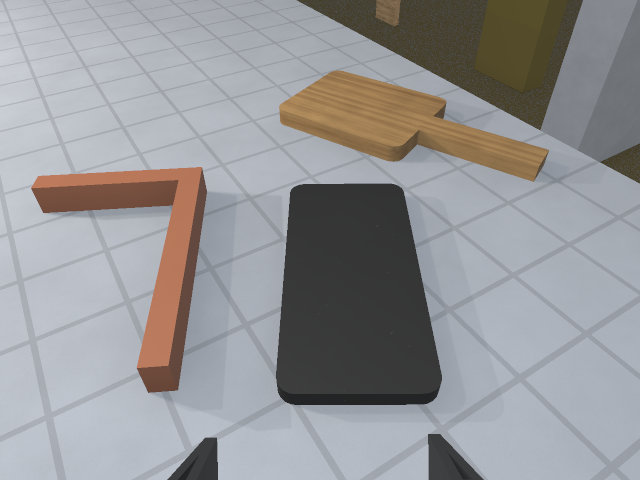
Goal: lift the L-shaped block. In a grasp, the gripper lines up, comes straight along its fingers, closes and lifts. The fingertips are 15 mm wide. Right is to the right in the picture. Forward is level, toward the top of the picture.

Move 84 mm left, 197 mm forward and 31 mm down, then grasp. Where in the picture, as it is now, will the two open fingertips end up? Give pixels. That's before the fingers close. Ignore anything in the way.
[141, 172] and [239, 170]

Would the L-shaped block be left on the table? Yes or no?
Yes

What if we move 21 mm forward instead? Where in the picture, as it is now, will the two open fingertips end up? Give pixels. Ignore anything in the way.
[227, 399] and [418, 396]

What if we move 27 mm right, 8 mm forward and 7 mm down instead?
[307, 445] and [504, 442]

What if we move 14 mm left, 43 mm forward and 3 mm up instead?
[196, 337] and [371, 334]
